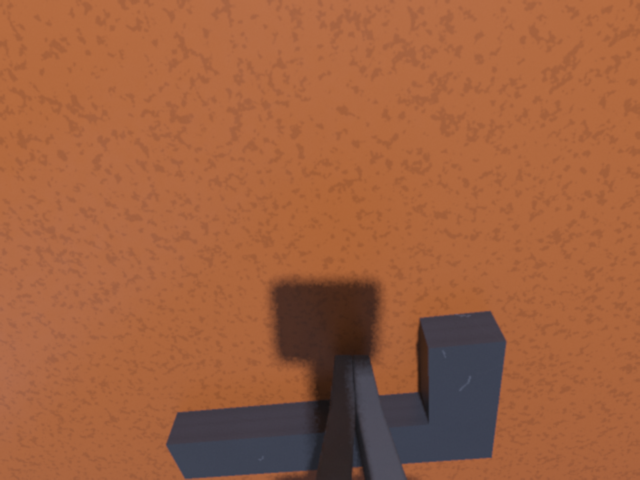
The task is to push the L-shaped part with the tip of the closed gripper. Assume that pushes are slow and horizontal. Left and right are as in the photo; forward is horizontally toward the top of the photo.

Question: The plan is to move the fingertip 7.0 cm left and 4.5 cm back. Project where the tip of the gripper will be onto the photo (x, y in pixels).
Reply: (172, 441)

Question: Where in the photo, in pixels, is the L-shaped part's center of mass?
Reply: (357, 420)

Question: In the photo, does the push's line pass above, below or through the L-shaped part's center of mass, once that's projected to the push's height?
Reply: Above it

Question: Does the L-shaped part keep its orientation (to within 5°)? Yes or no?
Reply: No

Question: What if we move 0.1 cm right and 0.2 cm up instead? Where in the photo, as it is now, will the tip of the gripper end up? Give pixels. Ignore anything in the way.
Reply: (356, 371)

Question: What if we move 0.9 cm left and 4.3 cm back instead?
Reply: (325, 440)
